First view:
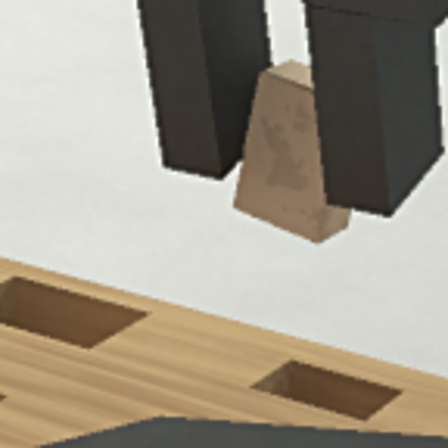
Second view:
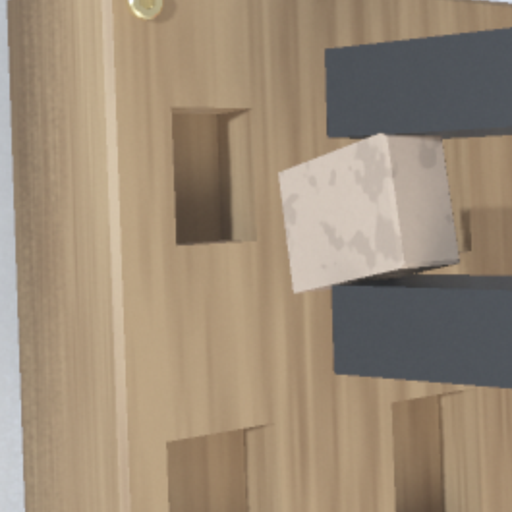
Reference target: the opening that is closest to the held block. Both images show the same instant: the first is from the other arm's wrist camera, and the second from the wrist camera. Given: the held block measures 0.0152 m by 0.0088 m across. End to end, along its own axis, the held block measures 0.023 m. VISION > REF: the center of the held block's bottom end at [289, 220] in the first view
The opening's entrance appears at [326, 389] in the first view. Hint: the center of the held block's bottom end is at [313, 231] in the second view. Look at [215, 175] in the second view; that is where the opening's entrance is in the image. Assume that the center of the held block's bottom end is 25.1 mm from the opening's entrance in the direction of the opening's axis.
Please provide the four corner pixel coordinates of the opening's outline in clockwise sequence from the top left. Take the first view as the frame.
[248, 387], [290, 359], [404, 391], [365, 421]
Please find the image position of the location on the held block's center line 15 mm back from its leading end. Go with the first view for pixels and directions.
[309, 128]
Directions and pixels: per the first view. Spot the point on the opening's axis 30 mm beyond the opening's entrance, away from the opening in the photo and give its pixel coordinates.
[338, 200]
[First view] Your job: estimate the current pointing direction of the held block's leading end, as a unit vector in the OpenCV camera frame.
[-0.17, 0.92, 0.36]
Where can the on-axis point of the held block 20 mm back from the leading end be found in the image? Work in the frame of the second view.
[409, 202]
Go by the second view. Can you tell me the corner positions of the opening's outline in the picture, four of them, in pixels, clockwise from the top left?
[171, 106], [252, 108], [256, 241], [176, 245]
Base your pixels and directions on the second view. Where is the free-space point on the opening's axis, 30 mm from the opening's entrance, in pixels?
[336, 165]
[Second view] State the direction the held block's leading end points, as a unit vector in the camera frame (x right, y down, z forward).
[-0.61, 0.19, 0.77]
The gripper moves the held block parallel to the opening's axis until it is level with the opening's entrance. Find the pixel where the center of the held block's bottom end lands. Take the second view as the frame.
[214, 232]
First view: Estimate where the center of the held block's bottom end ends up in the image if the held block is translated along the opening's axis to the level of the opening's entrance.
[280, 375]
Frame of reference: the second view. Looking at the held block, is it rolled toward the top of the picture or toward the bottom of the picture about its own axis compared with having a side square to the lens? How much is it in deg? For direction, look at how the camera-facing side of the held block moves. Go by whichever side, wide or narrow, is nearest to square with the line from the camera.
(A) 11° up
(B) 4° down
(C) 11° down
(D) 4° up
A
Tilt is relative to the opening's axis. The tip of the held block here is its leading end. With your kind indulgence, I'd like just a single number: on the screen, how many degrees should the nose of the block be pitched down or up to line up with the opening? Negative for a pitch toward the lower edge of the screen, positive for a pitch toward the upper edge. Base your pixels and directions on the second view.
+9°
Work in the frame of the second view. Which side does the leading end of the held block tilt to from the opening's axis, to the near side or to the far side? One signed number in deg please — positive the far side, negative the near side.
0
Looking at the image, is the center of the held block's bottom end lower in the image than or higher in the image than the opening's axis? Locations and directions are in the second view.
lower
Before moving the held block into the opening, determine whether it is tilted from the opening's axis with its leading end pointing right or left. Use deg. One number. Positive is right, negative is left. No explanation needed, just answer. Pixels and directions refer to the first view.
-8
